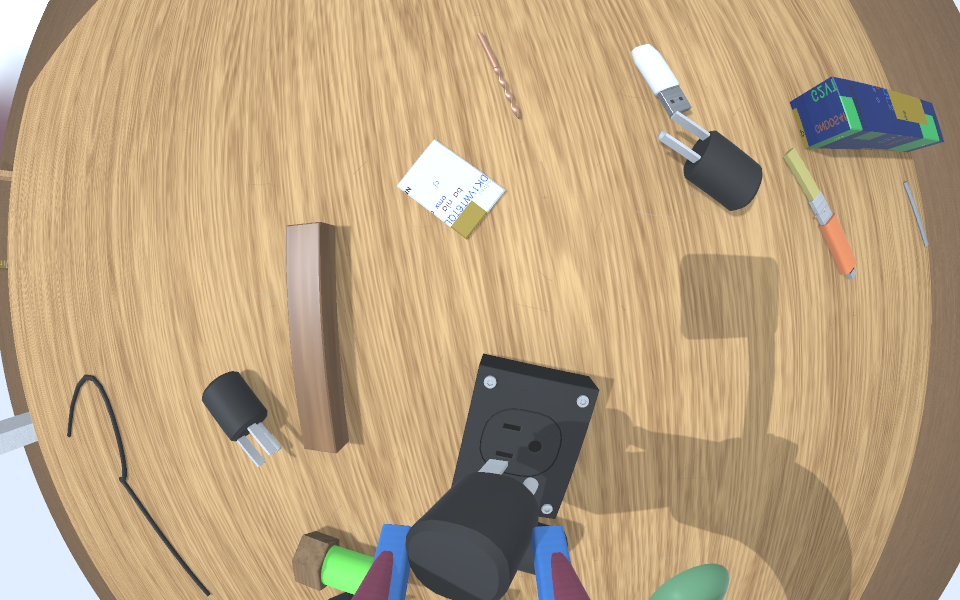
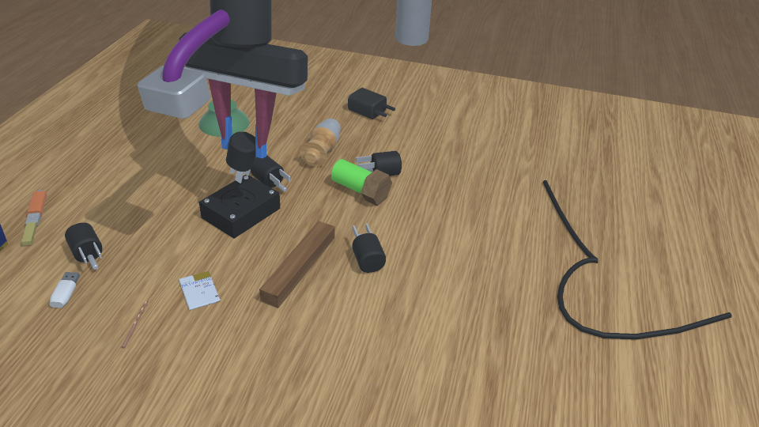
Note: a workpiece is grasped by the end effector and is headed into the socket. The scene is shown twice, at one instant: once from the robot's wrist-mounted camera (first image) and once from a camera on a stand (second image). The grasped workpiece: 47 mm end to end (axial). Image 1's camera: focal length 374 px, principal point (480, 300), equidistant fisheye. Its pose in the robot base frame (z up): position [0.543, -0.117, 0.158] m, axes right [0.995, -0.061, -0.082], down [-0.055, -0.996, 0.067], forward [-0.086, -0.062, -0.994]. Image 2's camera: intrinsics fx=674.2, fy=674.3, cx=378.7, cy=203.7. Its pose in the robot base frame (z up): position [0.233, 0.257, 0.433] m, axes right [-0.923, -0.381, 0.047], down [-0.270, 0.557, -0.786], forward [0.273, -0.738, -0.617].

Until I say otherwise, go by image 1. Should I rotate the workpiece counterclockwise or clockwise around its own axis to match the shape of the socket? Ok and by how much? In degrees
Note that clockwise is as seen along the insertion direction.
13° clockwise

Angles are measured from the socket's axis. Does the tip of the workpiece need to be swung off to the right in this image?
No.

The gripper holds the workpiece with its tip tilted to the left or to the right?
The tip is tilted to the right.

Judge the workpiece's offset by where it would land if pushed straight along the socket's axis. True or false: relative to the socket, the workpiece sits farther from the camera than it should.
False

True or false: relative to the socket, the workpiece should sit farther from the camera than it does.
True

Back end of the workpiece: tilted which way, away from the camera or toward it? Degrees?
Toward the camera, 4°

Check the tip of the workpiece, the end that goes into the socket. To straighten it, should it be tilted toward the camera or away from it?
Toward the camera

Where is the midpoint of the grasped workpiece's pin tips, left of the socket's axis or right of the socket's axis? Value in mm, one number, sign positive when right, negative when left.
-2.7

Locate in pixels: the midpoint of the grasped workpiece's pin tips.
(514, 480)

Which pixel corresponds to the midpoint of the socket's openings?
(520, 444)

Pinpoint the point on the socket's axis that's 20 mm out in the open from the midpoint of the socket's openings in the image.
(521, 468)

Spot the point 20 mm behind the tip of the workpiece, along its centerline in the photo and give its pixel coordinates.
(493, 511)

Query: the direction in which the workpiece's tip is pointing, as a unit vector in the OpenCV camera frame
[0.37, -0.02, 0.93]

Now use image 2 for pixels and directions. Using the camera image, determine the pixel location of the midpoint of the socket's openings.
(238, 198)

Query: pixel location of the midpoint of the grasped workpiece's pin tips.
(237, 175)

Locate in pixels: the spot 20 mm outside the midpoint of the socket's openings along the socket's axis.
(236, 182)

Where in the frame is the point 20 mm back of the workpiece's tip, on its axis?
(240, 160)

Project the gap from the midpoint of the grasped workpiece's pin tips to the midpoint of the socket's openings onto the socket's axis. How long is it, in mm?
29.6 mm

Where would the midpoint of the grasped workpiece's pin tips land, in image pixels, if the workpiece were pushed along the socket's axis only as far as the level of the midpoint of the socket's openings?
(239, 199)

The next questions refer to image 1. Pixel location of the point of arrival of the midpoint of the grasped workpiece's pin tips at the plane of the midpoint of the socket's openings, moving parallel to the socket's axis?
(513, 442)

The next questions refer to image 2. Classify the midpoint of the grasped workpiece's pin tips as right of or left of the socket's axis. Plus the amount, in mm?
1.7 mm right

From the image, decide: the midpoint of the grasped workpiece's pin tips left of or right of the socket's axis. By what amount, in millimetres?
1.7 mm right
